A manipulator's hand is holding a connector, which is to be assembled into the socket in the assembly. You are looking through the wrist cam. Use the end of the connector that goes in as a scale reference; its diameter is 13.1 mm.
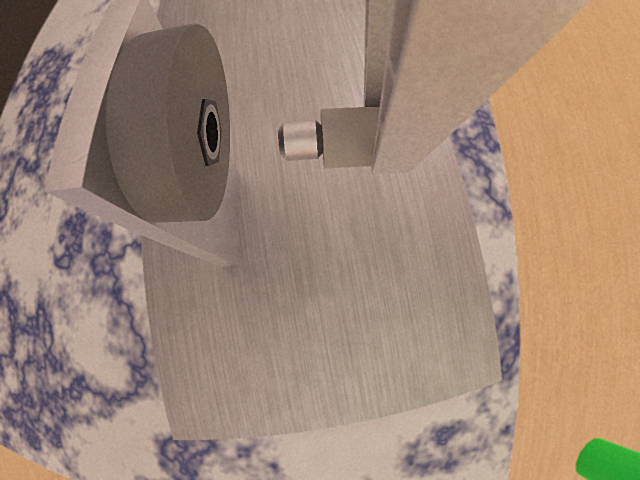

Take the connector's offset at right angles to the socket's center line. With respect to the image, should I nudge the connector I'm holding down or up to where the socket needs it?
up
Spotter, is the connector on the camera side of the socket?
No
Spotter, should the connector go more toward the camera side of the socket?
Yes
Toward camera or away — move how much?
3.9 mm toward the camera.
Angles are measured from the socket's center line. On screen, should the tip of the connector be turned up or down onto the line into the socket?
up
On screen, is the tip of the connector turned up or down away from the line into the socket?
down
